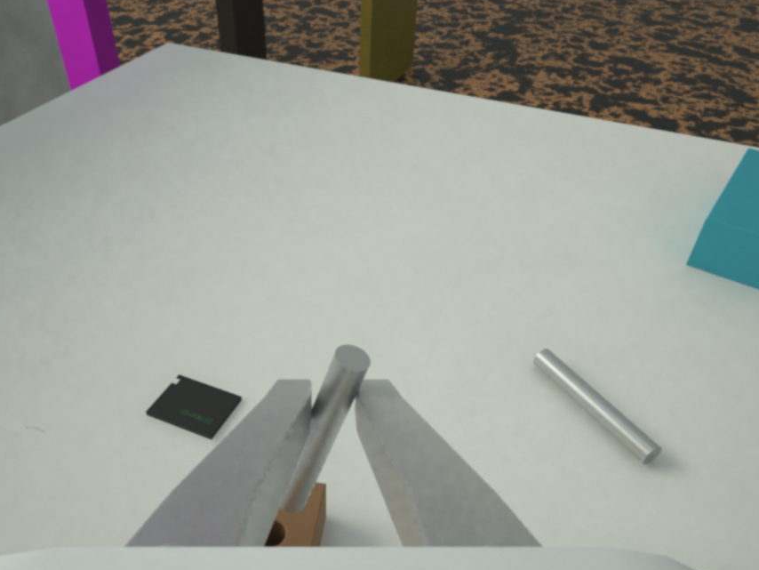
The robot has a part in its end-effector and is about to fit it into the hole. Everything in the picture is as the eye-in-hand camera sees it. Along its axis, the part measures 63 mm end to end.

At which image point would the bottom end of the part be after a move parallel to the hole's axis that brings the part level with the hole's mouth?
(293, 528)
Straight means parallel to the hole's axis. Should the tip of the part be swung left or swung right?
It should be swung right.
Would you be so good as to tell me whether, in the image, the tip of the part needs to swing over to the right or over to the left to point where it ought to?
It needs to swing 16° over to the right.
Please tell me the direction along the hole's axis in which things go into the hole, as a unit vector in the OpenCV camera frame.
[0.00, 0.75, 0.67]
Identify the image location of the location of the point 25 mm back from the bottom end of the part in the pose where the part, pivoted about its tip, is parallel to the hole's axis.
(287, 448)
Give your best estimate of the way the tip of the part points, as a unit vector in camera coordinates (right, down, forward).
[-0.28, 0.72, 0.64]
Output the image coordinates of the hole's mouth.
(270, 532)
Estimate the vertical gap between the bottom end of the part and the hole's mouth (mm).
15.6 mm
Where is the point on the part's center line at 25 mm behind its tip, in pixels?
(312, 450)
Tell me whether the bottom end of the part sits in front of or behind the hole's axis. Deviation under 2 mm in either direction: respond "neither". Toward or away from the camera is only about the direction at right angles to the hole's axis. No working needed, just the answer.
neither
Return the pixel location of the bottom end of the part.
(290, 500)
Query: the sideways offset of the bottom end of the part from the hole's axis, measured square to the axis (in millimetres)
7.2 mm
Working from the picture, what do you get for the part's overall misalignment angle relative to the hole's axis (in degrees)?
16°
